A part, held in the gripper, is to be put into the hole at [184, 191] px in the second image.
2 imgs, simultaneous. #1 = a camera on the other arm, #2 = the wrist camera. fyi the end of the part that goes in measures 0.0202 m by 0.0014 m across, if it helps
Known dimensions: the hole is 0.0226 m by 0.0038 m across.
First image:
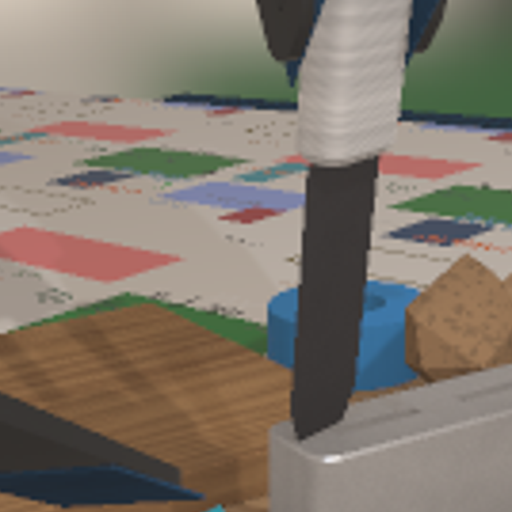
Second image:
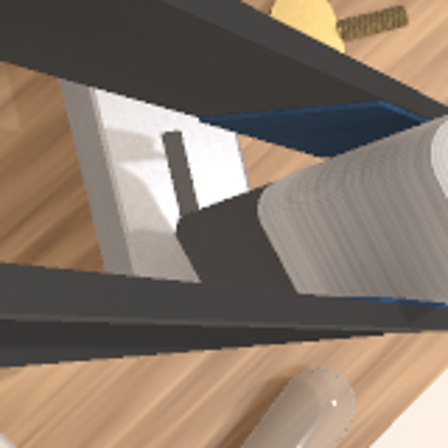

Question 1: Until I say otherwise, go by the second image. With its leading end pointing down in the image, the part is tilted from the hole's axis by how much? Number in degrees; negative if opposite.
+2

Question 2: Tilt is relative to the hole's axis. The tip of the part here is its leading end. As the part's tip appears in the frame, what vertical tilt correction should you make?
Tip tilted up

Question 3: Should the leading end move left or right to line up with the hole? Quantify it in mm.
1.9 mm left

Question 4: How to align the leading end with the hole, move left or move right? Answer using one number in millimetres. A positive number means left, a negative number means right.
+1.9

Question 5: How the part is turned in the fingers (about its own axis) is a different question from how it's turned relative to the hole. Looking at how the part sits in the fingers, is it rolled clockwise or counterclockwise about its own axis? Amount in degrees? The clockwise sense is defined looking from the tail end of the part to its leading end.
30° counterclockwise

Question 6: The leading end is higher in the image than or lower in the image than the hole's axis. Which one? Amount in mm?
14.2 mm lower

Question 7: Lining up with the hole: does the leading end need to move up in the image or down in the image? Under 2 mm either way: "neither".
up

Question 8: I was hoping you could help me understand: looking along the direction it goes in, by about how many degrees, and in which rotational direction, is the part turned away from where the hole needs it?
16° counterclockwise

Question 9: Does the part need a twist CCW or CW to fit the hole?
It needs a 16° twist CW.

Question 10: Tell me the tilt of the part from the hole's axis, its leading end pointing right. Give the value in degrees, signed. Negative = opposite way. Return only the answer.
-6

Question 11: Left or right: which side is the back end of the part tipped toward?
Right
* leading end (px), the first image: (320, 430)
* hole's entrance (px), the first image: (376, 420)
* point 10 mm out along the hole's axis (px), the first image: (378, 378)
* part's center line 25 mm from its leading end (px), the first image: (329, 323)
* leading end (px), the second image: (195, 268)
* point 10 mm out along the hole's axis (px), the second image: (195, 186)
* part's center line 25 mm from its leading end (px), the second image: (238, 259)
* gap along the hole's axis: 0.4 mm
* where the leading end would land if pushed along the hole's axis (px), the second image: (195, 269)
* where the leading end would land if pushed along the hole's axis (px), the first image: (320, 432)
